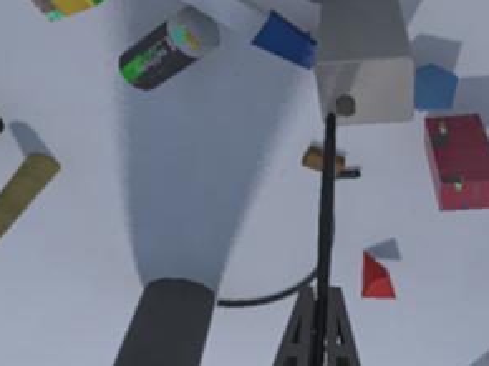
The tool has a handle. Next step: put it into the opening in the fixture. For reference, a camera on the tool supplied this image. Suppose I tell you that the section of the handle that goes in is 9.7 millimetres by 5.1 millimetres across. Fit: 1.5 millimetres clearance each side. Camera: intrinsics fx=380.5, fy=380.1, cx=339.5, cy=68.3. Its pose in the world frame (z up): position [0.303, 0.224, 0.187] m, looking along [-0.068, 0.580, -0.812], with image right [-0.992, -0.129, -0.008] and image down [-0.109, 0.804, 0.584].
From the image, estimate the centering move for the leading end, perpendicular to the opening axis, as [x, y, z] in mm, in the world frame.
[-5.7, -7.0, 0.0]
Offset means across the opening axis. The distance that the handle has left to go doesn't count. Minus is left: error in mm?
-6.4 mm
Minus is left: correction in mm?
6.4 mm
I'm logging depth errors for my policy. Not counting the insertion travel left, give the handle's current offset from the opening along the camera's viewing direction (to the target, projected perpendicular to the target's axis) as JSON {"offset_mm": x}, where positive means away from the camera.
{"offset_mm": 6.3}
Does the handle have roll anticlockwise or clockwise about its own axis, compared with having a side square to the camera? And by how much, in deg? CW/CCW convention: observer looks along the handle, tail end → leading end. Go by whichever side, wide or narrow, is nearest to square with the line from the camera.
anticlockwise, 4 degrees
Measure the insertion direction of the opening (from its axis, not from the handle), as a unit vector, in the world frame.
[0.00, 0.00, -1.00]
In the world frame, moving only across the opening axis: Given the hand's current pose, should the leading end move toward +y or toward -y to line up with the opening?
-y
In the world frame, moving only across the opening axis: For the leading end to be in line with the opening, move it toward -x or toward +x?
-x
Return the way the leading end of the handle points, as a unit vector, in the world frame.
[-0.01, 0.00, -1.00]
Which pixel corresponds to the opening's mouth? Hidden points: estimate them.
(346, 106)
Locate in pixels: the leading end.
(331, 116)
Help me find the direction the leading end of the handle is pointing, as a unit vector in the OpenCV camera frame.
[0.02, -0.58, 0.81]
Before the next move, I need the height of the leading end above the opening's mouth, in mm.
0.2 mm
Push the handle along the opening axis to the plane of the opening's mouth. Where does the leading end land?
(331, 116)
